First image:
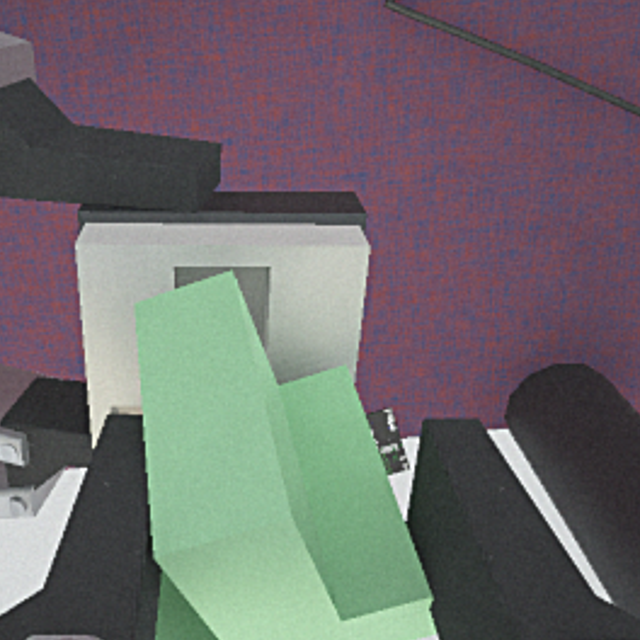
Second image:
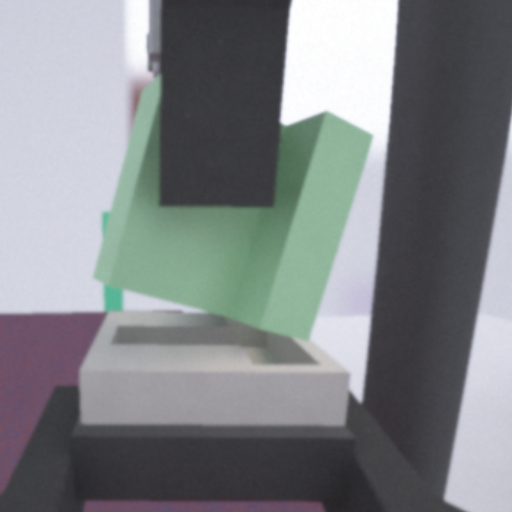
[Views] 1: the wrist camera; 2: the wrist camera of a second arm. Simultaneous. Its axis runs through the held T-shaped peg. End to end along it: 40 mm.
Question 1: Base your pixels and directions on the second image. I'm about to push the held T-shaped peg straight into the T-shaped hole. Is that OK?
No. Swing the held T-shaped peg's tail end 15° left and 9° towards the camera, pivoting on its leading end. Turn it 19° clockwise, as seen from its tail end. Move the held T-shaped peg 4 mm right. Then slide it straight in.
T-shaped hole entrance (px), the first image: [220, 371]
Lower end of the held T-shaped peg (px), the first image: [222, 371]
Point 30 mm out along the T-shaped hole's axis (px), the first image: [222, 487]
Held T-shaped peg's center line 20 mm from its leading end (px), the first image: [242, 474]
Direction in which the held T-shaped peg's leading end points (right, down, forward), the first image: [-0.13, -0.67, 0.73]
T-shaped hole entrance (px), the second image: [202, 335]
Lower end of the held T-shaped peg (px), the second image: [183, 303]
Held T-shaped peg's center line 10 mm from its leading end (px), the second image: [196, 258]
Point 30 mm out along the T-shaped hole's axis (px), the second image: [207, 193]
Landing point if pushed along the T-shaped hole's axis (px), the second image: [182, 334]
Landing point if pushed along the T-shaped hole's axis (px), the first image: [222, 349]
